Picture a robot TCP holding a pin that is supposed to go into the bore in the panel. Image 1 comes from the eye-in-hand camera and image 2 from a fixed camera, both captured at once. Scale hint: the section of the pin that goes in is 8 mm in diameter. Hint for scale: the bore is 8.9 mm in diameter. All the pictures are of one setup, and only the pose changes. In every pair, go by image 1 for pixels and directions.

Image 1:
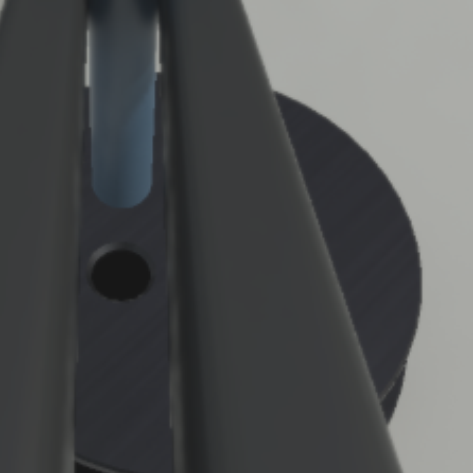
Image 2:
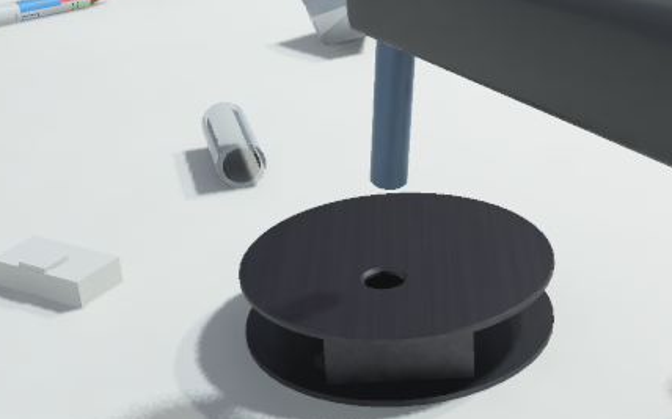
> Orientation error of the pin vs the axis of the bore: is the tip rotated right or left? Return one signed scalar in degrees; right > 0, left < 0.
-0.2
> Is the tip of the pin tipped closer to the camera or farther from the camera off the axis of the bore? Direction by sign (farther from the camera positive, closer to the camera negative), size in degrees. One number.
+7.7
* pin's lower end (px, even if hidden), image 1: (121, 183)
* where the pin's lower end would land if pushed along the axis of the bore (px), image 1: (121, 288)

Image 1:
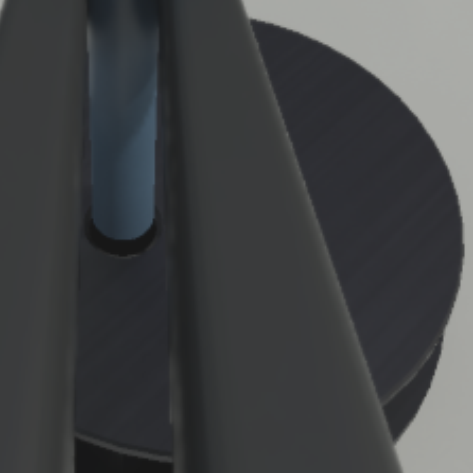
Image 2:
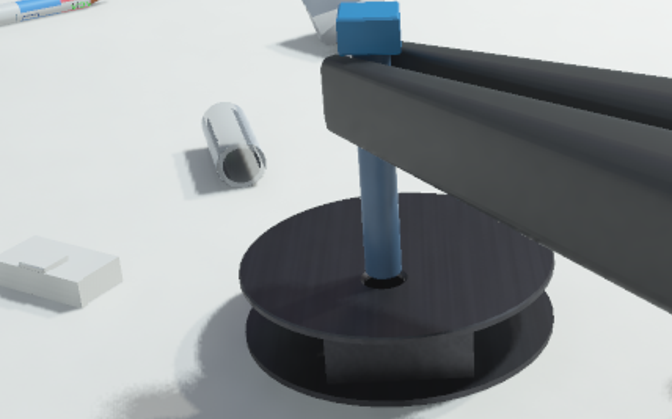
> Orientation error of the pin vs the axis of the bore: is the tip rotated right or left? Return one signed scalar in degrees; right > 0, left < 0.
0.0
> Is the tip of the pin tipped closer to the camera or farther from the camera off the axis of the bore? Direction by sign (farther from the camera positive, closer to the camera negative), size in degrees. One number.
0.0
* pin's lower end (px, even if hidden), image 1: (123, 216)
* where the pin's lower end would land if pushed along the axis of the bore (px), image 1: (123, 223)

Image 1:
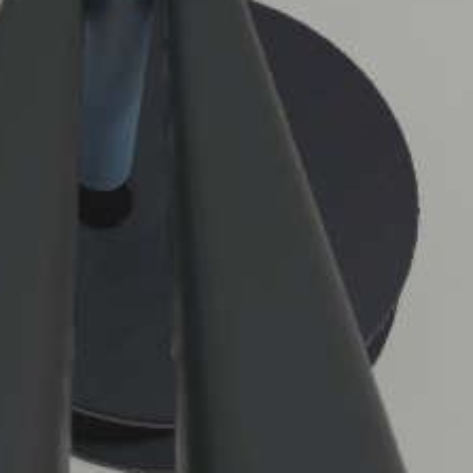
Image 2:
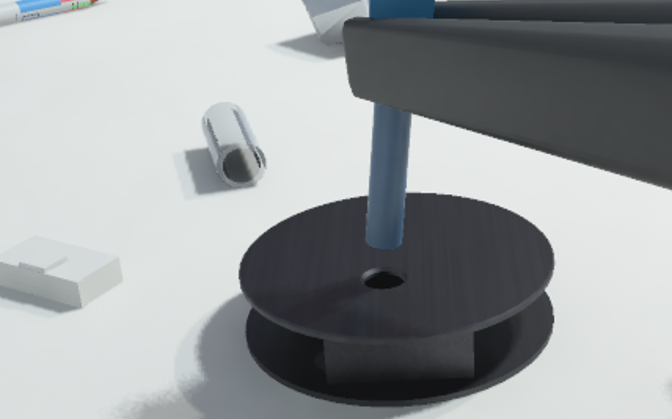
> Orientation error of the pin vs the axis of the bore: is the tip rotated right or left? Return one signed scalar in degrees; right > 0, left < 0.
-3.7
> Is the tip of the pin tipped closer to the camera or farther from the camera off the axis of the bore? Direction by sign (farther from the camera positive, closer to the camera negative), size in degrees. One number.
+5.5
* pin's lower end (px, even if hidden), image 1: (101, 166)
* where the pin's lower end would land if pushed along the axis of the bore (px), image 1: (102, 200)

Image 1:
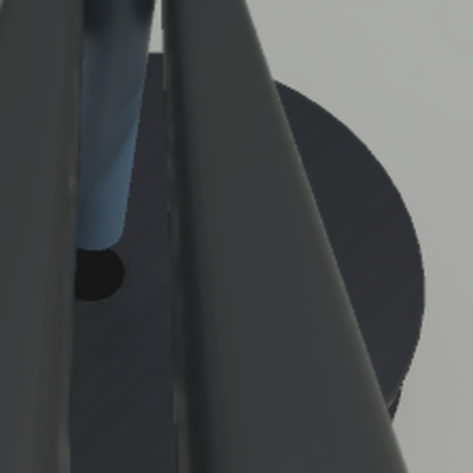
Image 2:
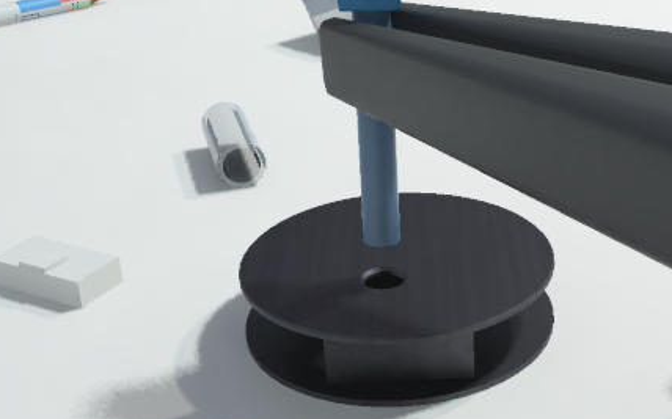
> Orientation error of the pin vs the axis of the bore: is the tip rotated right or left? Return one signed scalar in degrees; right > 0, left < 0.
-3.4
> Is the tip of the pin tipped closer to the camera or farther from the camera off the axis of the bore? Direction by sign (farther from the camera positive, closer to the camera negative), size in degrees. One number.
-2.8
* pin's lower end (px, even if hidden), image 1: (92, 227)
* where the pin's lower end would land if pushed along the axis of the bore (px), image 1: (90, 269)

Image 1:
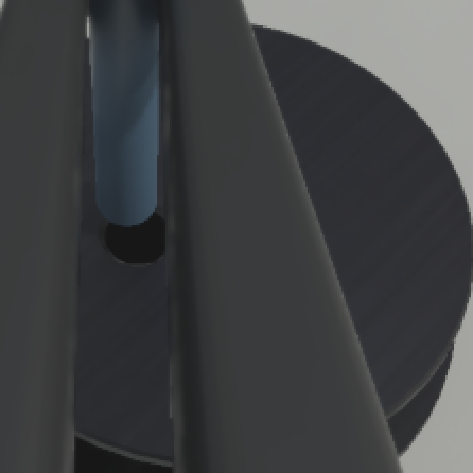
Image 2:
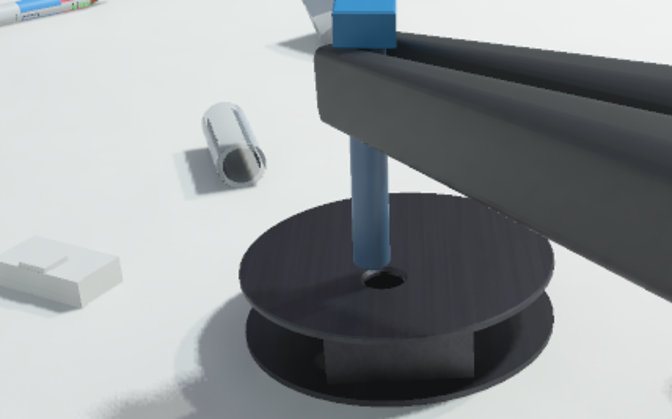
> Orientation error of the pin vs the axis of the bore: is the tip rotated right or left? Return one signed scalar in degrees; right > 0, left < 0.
+0.4
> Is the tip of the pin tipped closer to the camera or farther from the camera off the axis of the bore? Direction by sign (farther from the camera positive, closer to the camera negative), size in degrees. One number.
+3.1
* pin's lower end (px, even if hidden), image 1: (126, 201)
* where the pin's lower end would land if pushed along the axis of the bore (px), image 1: (127, 219)

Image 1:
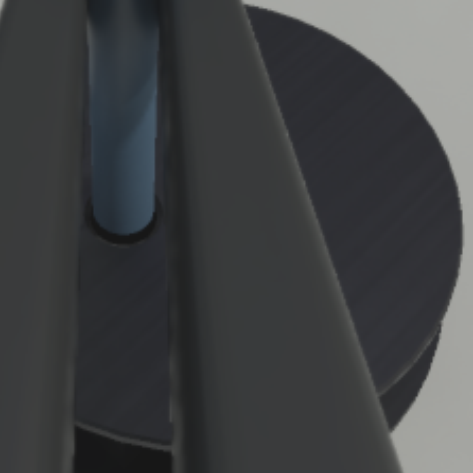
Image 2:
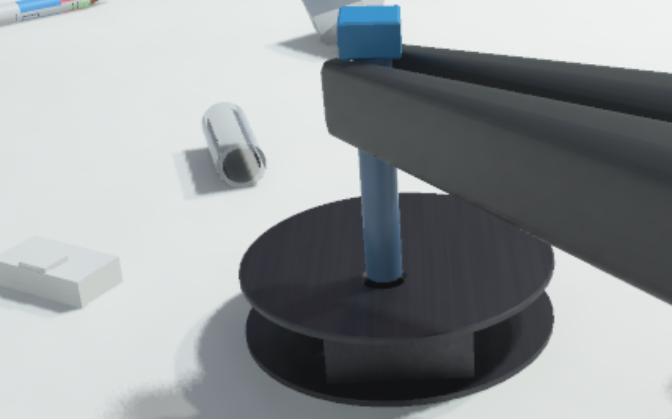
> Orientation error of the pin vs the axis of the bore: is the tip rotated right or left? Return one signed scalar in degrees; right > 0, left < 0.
0.0
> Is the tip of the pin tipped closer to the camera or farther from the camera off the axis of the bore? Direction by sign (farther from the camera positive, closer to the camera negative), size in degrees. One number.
0.0
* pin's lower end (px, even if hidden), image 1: (123, 210)
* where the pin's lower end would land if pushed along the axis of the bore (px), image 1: (123, 214)
